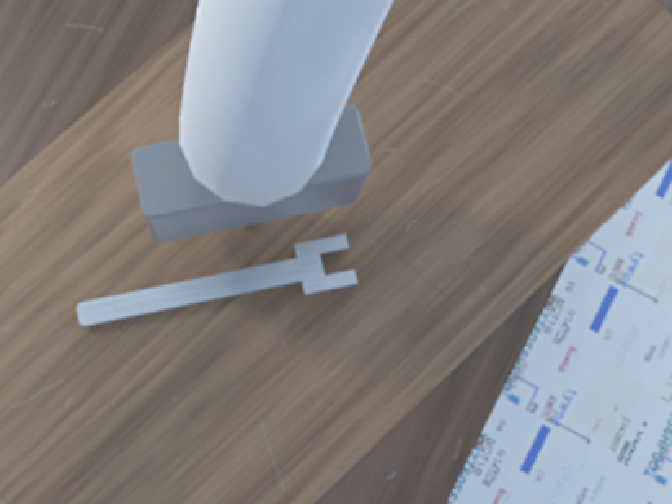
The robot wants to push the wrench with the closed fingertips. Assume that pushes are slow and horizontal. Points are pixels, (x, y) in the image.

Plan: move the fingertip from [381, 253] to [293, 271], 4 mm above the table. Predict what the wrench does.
It slides along with almost no turn.
